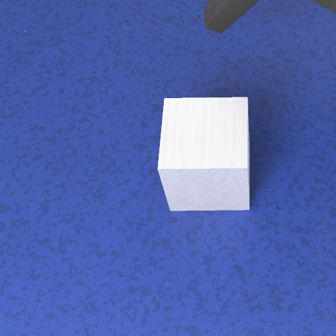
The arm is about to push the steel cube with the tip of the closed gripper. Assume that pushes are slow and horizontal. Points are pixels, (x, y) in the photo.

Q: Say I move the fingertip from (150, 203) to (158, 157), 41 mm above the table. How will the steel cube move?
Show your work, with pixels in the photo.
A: In the photo, it goes mostly up.
The center of mass is at (207, 155). Projected to the push's height, it's at (205, 137).
The push's line passes left of the center of mass.
Pushing up, left of the center of mass, turns it clockwise.
Answer: It slides, and turns clockwise by about 25° (seen from above).
